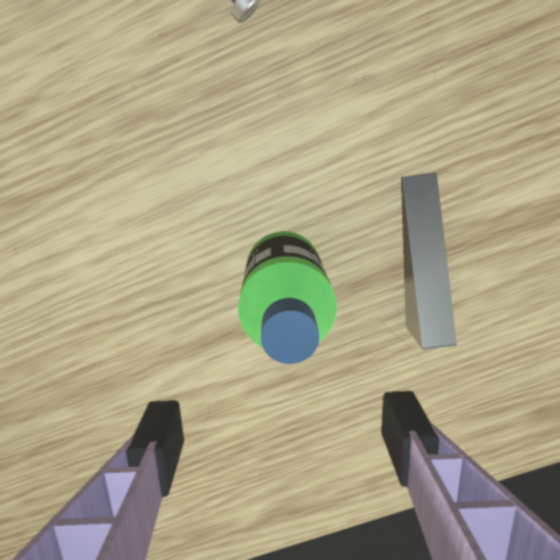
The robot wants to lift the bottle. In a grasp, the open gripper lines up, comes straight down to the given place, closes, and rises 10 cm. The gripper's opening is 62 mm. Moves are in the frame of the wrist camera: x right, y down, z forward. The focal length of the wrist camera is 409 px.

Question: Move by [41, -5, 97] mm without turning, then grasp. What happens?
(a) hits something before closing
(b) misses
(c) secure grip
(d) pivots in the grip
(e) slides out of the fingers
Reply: a
